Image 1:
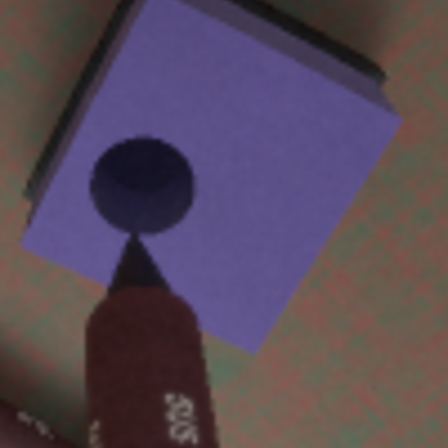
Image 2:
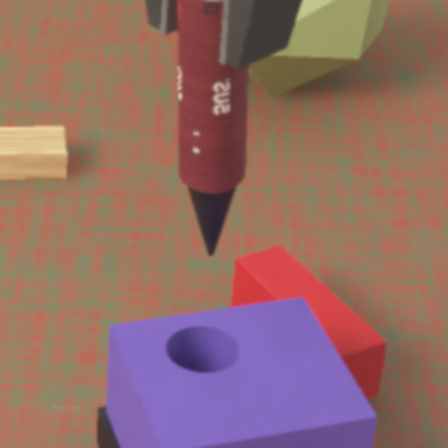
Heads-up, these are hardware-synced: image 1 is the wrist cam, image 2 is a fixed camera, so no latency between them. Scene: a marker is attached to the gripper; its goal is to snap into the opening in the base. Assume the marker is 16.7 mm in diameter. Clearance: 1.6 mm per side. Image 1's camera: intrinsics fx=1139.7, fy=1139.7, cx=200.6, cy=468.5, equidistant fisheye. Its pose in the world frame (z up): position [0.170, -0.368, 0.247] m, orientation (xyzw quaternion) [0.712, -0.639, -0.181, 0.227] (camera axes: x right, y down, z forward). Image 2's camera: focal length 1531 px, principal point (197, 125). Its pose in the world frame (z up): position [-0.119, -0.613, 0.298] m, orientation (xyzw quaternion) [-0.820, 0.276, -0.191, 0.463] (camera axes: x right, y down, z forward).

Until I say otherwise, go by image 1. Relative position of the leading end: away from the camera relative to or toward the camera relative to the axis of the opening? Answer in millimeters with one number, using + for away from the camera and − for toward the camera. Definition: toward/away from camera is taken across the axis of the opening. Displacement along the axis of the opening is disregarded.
-1.5
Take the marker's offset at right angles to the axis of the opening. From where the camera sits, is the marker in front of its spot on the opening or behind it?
in front
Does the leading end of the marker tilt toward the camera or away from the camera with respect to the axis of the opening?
Toward
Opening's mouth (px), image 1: (142, 187)
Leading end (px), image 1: (133, 238)
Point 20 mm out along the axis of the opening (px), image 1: (141, 225)
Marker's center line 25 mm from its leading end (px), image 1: (141, 323)
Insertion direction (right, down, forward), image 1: [-0.03, -0.55, 0.83]
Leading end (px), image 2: (210, 253)
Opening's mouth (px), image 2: (202, 349)
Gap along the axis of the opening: 29.6 mm
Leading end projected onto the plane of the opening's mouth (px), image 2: (204, 344)
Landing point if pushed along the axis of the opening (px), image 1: (136, 179)
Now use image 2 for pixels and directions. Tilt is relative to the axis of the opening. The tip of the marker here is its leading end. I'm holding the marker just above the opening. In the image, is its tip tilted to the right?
Yes
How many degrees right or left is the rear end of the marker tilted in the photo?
3° left.
